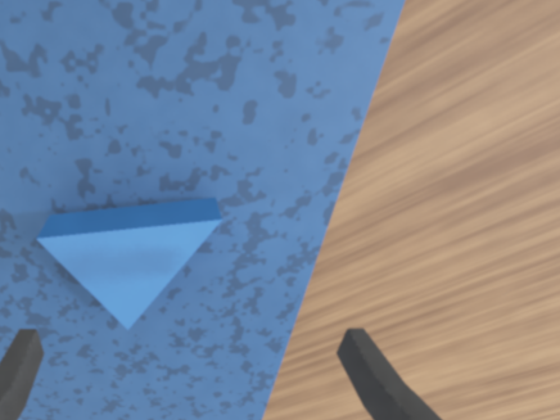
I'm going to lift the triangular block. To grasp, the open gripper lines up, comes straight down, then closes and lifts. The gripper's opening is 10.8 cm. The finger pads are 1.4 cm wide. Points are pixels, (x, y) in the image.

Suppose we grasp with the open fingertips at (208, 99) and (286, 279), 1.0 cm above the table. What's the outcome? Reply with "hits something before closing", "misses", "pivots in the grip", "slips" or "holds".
misses
